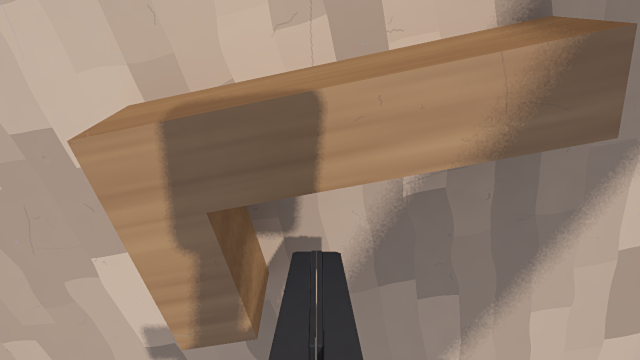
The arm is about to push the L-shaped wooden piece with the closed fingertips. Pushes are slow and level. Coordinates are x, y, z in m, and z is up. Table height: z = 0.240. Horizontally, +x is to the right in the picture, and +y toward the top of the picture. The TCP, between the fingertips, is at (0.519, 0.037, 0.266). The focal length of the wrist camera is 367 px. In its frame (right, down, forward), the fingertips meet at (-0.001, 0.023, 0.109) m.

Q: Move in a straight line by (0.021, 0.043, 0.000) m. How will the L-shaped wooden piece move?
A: It slides, and turns counterclockwise by about 10° (seen from above).

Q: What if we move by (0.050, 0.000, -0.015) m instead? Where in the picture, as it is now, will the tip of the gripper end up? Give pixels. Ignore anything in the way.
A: (466, 228)

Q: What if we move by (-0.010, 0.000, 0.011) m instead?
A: (281, 284)

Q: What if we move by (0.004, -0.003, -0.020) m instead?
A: (329, 227)
